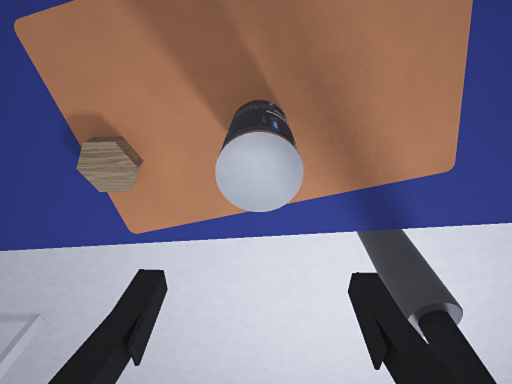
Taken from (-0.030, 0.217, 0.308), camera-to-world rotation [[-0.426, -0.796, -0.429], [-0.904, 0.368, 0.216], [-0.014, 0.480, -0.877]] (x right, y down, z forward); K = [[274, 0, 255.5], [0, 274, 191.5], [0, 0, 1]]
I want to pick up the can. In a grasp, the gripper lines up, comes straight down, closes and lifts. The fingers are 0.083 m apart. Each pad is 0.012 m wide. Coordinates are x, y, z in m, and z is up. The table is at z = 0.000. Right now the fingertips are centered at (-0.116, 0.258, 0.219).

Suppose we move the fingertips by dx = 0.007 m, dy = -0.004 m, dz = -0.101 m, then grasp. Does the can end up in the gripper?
Yes

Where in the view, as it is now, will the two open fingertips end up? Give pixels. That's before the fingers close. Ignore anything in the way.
(204, 170) and (313, 171)

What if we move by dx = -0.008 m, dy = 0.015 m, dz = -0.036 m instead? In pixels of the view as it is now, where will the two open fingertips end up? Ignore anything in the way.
(171, 250) and (311, 252)

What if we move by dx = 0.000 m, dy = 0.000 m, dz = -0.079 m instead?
(199, 194) and (317, 195)
